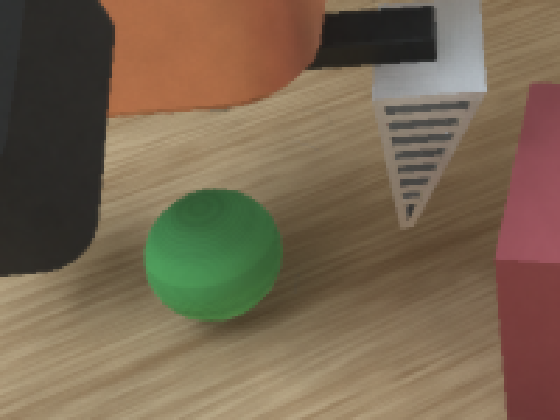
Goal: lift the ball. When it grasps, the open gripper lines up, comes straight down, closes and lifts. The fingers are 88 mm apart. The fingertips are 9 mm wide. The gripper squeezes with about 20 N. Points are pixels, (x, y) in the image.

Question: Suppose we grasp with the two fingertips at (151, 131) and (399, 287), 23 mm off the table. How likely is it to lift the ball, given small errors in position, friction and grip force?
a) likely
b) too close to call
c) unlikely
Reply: c
